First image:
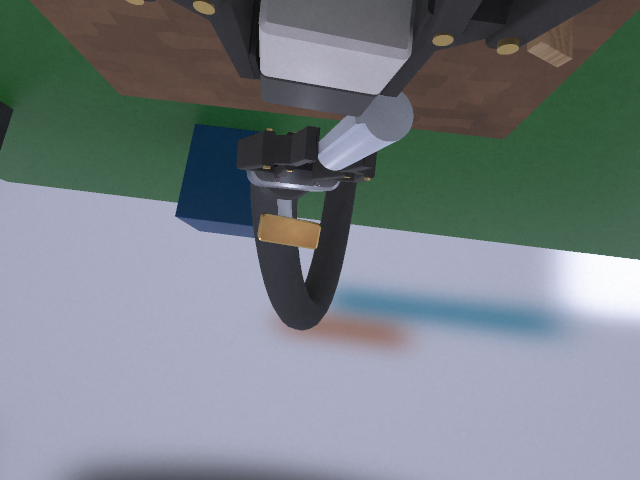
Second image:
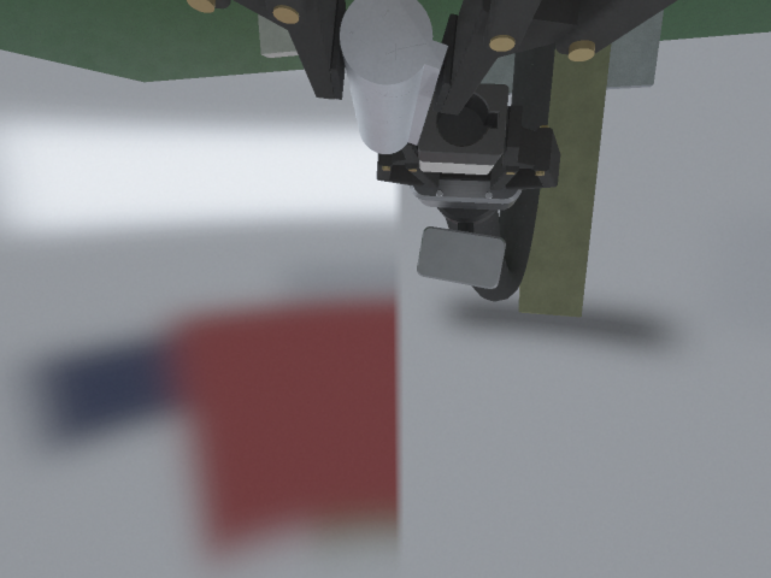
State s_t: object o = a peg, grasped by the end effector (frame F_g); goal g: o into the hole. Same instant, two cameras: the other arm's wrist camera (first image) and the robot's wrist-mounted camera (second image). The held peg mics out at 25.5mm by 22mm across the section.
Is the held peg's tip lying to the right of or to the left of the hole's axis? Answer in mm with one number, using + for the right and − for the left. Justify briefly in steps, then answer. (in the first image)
Leading end at [388, 113], hole at [316, 68]
Gap along the axis ≈ 10.4 mm
Pushed straight in, it lands at [398, 105]
Its miss has a component of 81.9 px to the right
Scale that way ≈ 2.67 px/mm
Offset = 81.9 / 2.67 = 30.7 mm
Answer: 30.7
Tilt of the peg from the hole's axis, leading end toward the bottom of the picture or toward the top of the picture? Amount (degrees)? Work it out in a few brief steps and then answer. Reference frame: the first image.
Leading end at [388, 113]
50 mm back along its center line: [348, 142]
If it were straight, that would be at [357, 143]
The difference has a component of 0.7 px toward the top of the picture
At about 1.88 px/mm, that's 0.7 / 1.88 = 0.4 mm
Its back end leans asin(0.4 / 50) = 0° that way
Answer: 0°
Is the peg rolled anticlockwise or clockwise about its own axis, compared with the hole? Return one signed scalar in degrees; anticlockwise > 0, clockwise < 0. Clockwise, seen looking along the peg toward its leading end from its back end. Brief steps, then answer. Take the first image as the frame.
Across its leading end, its midline runs from [384, 86] to [392, 141]
Matched to the hole, that would run from [391, 86] to [385, 141]
So it's rolled about 15° clockwise
Answer: -15
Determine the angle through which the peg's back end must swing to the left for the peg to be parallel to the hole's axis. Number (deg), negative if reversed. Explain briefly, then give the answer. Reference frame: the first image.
Leading end at [388, 113]
50 mm back along its center line: [348, 142]
If it were straight, that would be at [357, 143]
The difference has a component of 9.1 px to the left
At about 1.82 px/mm, that's 9.1 / 1.82 = 5.0 mm
Its back end leans asin(5.0 / 50) = 6° that way, so its leading end points to the right
Answer: -6
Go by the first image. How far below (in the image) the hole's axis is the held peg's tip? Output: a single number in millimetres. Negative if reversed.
11.1
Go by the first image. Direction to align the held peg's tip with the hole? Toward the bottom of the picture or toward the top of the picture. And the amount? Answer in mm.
Up, 11.1 mm
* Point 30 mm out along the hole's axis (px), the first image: [306, 99]
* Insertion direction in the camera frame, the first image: [0.17, 0.02, -0.99]
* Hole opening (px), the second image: [462, 118]
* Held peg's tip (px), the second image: [385, 126]
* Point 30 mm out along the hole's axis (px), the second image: [469, 92]
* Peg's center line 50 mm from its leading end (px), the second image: [386, 78]
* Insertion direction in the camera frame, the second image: [0.08, -0.07, 0.99]
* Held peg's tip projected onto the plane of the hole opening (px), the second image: [388, 133]
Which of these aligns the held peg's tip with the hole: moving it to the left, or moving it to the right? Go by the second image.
Right
